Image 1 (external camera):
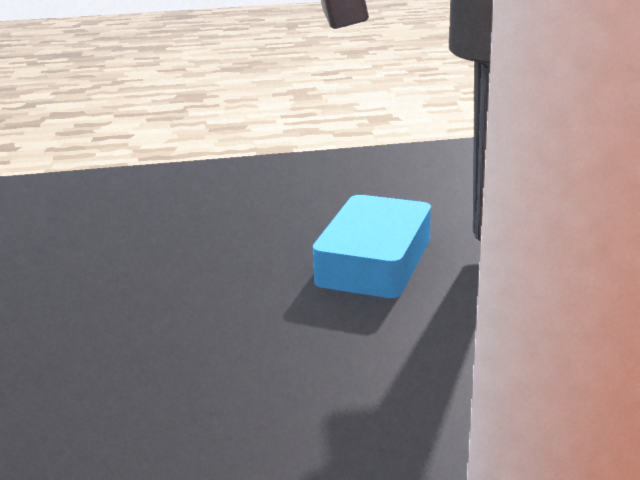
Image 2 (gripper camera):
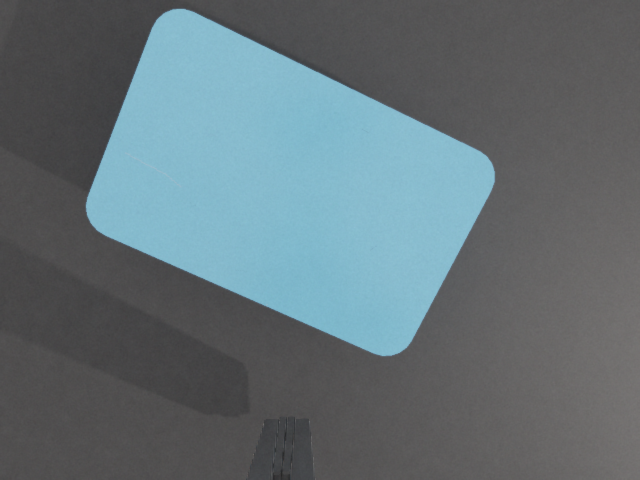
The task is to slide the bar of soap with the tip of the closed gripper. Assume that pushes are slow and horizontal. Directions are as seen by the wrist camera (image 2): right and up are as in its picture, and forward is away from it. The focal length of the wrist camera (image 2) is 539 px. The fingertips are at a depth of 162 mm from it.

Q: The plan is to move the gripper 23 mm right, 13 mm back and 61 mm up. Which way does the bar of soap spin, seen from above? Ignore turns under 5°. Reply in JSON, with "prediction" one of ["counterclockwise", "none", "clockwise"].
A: {"prediction": "counterclockwise"}

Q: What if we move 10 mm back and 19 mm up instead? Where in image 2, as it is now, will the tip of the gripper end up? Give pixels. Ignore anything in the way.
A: [286, 389]

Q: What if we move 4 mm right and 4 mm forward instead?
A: [300, 437]

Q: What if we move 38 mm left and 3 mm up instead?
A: [160, 432]
